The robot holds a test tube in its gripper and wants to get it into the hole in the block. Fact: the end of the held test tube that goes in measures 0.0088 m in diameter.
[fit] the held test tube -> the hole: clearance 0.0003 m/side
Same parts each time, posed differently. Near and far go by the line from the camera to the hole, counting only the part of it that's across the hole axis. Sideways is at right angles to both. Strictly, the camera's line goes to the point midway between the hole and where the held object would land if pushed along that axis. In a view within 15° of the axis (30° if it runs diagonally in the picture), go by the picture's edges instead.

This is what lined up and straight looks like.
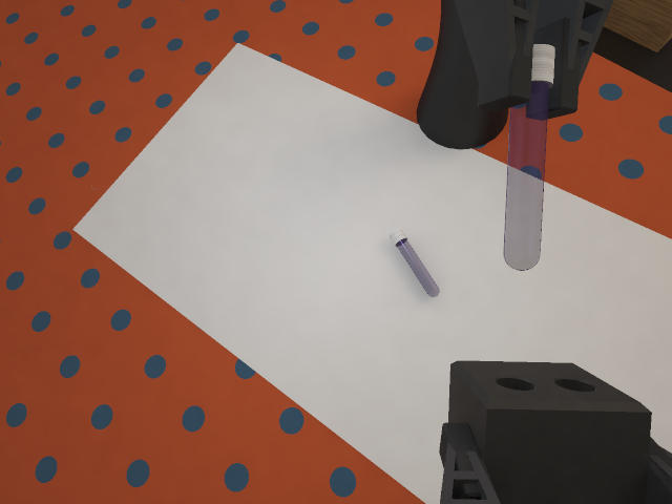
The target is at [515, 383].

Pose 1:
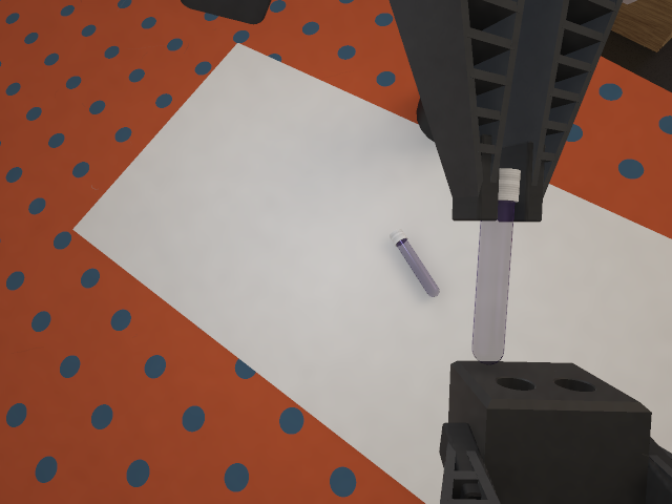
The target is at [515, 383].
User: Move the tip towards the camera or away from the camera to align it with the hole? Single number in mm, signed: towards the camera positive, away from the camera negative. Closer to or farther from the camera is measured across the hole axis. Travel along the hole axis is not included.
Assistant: 7.3
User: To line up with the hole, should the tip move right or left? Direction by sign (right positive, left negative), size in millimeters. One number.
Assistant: 7.5
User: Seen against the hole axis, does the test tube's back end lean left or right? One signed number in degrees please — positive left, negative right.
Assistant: -1.3
